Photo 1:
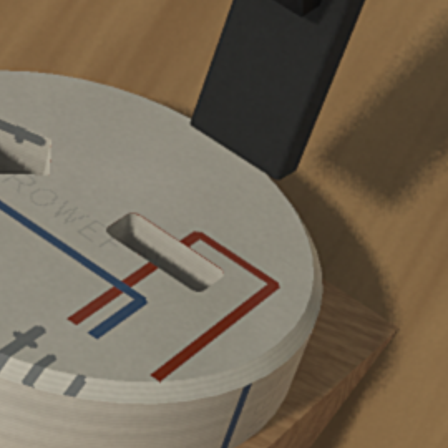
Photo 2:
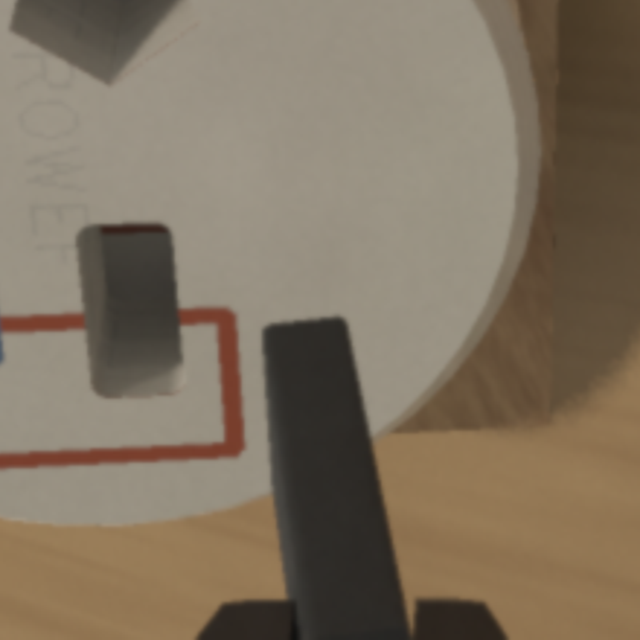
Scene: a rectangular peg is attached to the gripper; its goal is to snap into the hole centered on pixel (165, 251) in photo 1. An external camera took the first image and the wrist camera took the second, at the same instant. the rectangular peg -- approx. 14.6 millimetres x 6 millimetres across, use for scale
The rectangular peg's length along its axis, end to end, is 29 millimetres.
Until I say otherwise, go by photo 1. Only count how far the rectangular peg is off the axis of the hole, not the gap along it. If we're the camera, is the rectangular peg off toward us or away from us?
away from us

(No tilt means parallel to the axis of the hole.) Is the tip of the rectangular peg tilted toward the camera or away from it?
toward

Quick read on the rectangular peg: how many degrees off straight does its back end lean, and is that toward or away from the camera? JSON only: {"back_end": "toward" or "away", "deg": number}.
{"back_end": "away", "deg": 5}

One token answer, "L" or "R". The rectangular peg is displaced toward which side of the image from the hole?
R

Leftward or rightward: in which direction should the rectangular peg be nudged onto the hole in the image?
Leftward

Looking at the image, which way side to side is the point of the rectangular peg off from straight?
Left

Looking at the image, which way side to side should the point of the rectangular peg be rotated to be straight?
Right
